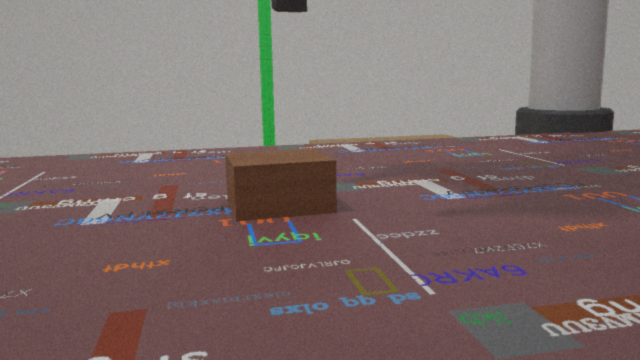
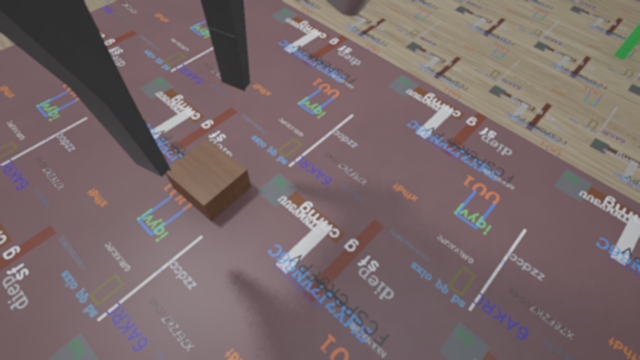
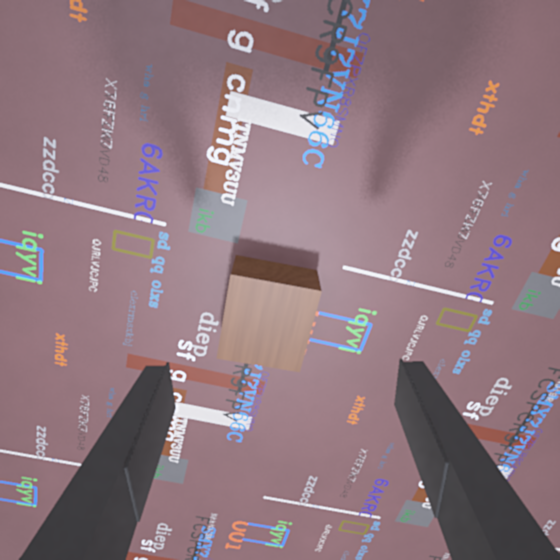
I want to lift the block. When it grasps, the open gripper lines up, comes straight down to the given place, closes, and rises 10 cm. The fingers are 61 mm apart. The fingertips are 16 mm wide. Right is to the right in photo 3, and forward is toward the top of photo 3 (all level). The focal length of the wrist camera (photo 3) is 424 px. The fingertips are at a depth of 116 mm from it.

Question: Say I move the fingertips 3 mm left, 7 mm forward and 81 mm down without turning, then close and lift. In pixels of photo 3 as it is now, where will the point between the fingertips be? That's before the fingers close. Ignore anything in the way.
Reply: [275, 252]

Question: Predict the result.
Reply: It slips out as the fingers close.

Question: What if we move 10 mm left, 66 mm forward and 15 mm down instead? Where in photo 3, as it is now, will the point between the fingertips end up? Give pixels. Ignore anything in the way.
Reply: [244, 120]
